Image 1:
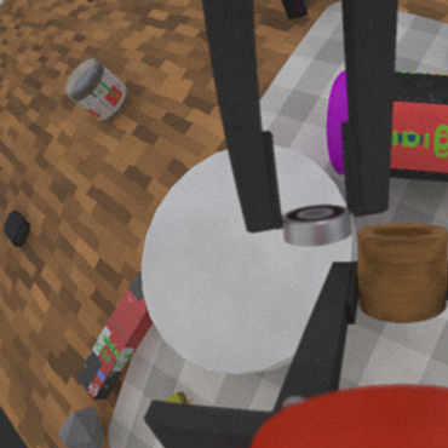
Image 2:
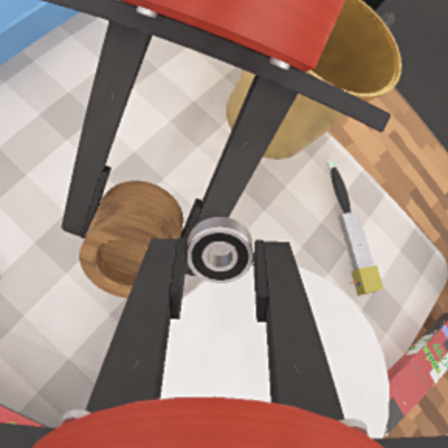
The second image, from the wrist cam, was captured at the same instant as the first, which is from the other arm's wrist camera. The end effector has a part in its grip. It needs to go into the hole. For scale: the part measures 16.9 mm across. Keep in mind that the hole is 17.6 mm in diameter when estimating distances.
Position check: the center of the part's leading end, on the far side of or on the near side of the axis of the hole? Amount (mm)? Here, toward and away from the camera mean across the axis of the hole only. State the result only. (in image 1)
19.2 mm to the near side
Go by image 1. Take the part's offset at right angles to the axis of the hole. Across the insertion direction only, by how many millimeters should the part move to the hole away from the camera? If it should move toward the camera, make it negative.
+19.2 mm
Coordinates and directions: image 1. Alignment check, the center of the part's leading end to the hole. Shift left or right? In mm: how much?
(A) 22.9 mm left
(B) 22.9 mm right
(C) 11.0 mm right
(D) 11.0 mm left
B
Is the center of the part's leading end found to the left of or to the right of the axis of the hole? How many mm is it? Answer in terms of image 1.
22.9 mm left
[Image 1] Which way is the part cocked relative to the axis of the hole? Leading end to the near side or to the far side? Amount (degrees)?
8 degrees to the far side
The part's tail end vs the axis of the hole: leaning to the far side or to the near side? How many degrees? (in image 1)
8 degrees to the near side
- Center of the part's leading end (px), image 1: (317, 234)
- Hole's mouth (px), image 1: (402, 230)
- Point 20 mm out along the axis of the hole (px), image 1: (402, 162)
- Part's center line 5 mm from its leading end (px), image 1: (315, 214)
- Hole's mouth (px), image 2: (125, 265)
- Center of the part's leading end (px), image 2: (220, 245)
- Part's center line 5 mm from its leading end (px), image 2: (219, 256)
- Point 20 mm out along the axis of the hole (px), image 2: (108, 316)
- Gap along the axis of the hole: 3.4 mm
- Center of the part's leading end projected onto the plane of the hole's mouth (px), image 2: (221, 237)
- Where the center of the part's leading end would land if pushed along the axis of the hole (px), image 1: (318, 247)
